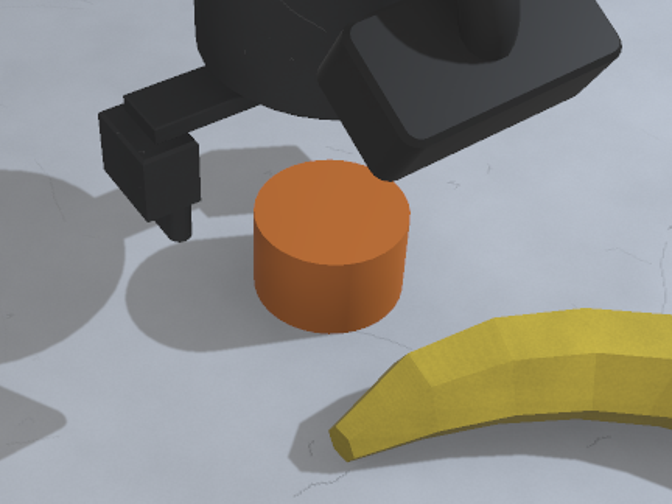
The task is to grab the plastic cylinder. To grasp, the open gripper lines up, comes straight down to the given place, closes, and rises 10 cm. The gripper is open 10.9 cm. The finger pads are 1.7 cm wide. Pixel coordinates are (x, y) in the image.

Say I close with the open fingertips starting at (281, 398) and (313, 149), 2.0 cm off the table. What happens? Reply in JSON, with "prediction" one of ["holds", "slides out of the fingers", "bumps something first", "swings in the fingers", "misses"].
{"prediction": "holds"}
